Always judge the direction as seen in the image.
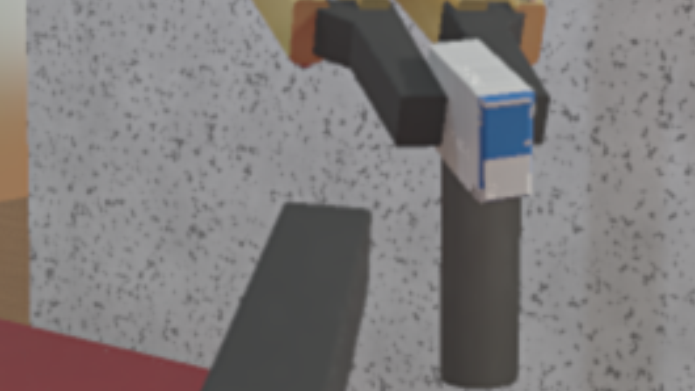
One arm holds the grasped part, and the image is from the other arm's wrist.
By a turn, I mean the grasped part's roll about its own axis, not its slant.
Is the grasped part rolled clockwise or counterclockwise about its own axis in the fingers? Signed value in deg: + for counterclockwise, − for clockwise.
6

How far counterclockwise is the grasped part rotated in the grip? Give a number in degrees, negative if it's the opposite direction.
6
